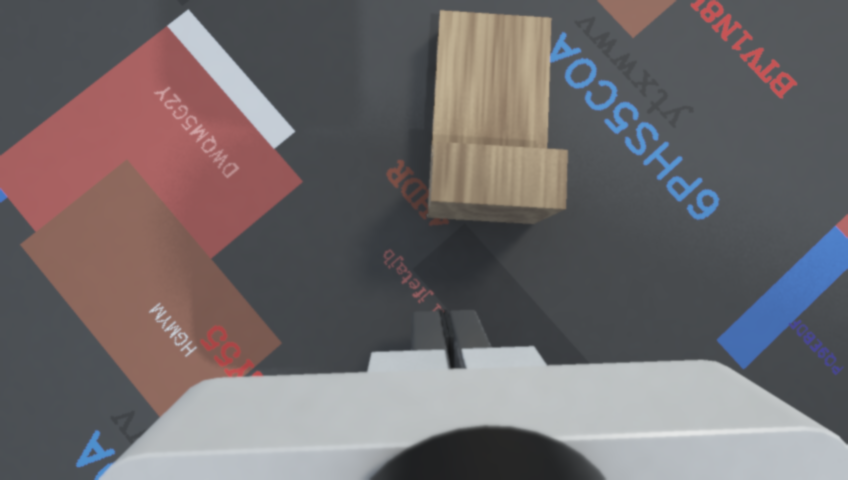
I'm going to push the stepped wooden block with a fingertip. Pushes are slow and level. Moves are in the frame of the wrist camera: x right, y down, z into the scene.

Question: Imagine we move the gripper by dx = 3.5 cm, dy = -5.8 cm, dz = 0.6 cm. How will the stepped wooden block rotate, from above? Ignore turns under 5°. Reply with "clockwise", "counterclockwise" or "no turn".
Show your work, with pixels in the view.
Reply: The push goes from [444, 339] to [534, 188].
In the view, it goes mostly up.
The center of mass is at [489, 135].
The push's line passes right of the center of mass.
Pushing up, right of the center of mass, turns it counterclockwise.
Answer: counterclockwise
